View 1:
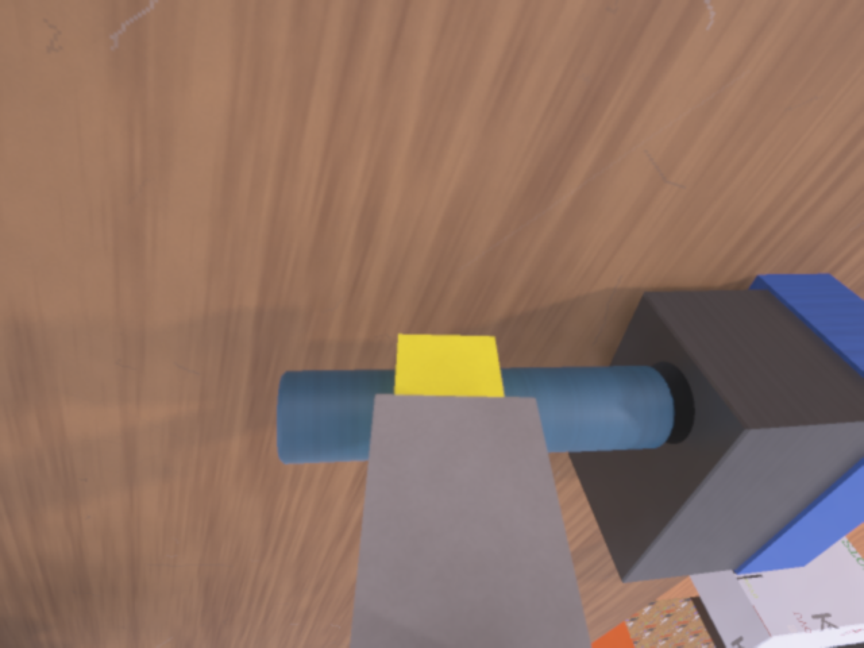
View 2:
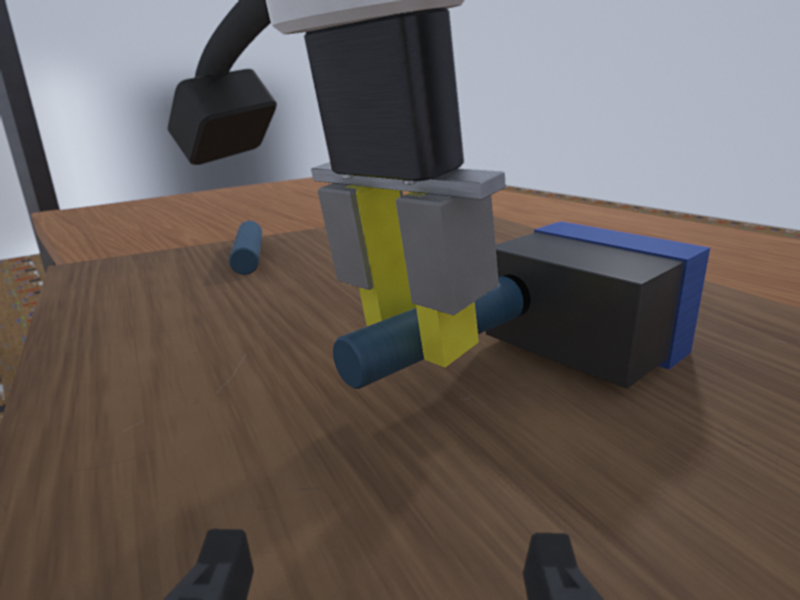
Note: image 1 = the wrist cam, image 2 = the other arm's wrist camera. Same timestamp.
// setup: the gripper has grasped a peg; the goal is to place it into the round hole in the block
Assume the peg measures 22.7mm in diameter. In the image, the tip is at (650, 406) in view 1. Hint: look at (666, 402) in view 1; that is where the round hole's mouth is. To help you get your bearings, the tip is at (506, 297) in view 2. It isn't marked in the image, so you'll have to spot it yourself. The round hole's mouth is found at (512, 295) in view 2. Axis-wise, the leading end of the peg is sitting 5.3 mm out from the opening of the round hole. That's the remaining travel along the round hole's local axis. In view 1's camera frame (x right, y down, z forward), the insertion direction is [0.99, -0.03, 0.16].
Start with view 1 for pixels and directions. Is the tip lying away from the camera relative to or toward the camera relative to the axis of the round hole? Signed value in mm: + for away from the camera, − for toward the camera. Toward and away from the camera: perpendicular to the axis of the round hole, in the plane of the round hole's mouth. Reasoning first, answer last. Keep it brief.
View 1: tip at (650, 406), round hole at (666, 402)
View 2: tip at (506, 297), round hole at (512, 295)
Let g be the gap along the axis, d the offset away from view 1's camera, and s the offset downward in view 1
s ≈ 0.8 mm
In view 1 it looks 4.3 mm out along the axis: 0.82 g + 0.57 d = 4.3
In view 2 it looks -0.4 mm across the axis (down is positive): 0.94 d - 0.34 s = -0.4
Solving: g = 5.3 mm, d = -0.1 mm
Answer: -0.1
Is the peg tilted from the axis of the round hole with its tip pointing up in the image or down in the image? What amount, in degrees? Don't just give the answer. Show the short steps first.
Tip at (650, 406)
50 mm back along its center line: (477, 411)
If it were straight, that would be at (477, 416)
The difference has a component of 5.5 px up in the image
At about 3.87 px/mm, that's 5.5 / 3.87 = 1.4 mm
Its rear end leans asin(1.4 / 50) = 2° that way, so its tip points down in the image
Answer: down, 2°
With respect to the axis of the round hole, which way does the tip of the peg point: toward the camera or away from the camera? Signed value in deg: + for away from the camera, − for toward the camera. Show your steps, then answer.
If it were straight, the peg would be seen about 57° from end-on
It's seen about 56° from end-on
Its rear end leans 57 - 56 = 1° toward the camera, so its tip points away from the camera
Answer: 1
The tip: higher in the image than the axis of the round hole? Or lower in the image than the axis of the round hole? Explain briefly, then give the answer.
Tip at (650, 406), round hole at (666, 402)
Gap along the axis ≈ 5.3 mm
Pushed straight in, it lands at (667, 405)
Its miss has a component of 3.0 px down in the image
Scale that way ≈ 3.63 px/mm
Offset = 3.0 / 3.63 = 0.8 mm
Answer: lower
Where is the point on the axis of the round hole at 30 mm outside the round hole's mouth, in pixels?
(566, 408)
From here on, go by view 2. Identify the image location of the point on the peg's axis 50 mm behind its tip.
(436, 326)
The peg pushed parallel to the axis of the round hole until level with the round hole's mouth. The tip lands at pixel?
(513, 294)
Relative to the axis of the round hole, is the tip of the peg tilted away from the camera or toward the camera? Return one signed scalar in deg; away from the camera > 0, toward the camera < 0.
-2
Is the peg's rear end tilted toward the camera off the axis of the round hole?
no
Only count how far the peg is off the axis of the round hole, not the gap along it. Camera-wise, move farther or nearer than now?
Farther
